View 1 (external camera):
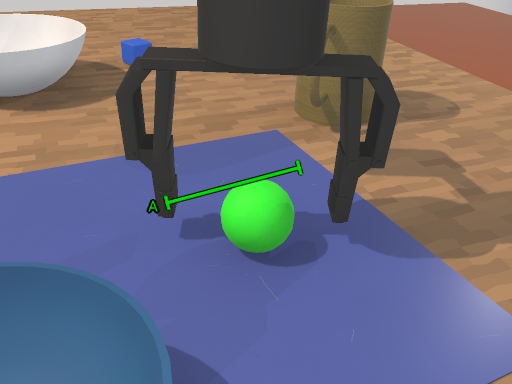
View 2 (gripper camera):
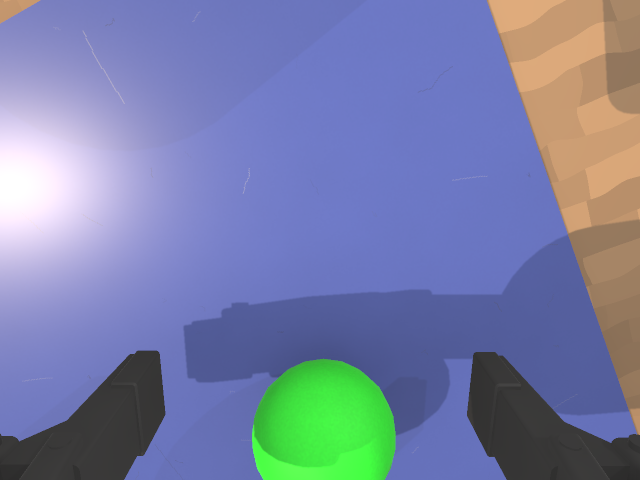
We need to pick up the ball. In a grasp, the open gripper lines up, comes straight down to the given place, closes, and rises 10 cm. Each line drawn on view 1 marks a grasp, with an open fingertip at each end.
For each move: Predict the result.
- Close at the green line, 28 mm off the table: A finger catches its edge, and pushes it aside.
